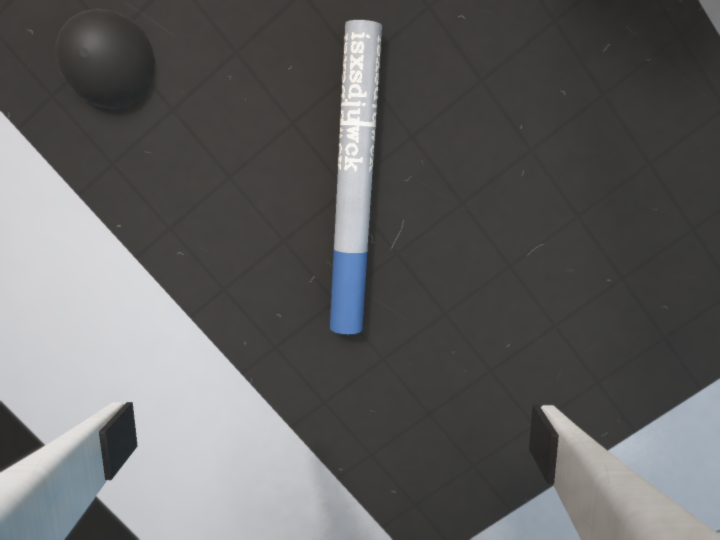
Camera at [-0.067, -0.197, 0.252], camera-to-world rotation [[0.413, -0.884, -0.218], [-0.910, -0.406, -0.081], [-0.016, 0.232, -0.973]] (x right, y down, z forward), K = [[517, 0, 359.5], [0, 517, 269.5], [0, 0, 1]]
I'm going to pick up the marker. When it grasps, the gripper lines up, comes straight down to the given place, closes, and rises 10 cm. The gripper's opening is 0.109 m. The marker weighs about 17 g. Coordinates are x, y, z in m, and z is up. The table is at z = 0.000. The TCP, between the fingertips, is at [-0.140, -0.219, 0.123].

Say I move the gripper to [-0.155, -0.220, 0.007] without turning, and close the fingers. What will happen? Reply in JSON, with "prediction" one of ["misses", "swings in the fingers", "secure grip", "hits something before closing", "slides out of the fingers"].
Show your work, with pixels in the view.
Open fingertips: [228, 329] and [446, 330]
Their height above the table: 0.007 m
Way in: clear.
The fingers overlap it by 0.009 m from their tips.
Width at the pads: 0.016 m
Once gripped, the pads press on it head-on.
Weight: about 17 g
Center of mass: [354, 187], 0.068 m horizontally from the middle of where it's gripped
The pads can hold that.
Answer: {"prediction": "secure grip"}

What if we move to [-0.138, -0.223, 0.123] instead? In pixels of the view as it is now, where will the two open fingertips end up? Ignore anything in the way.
[150, 424] and [545, 427]

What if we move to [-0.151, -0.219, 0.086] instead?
[170, 396] and [481, 398]

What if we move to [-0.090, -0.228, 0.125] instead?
[229, 282] and [662, 283]

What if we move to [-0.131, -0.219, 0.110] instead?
[163, 379] and [530, 381]

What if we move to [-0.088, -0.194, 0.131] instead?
[91, 221] and [553, 222]

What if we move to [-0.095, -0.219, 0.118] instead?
[195, 280] and [605, 281]

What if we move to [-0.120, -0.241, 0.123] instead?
[235, 394] and [638, 397]

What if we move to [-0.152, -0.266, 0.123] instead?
[276, 522] and [655, 526]
